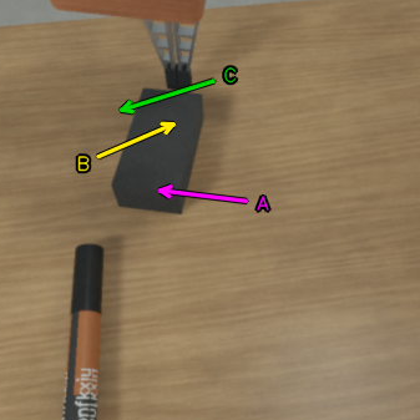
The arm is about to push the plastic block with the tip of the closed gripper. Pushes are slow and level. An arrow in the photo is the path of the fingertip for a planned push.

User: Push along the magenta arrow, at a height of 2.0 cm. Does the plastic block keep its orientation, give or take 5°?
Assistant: No.
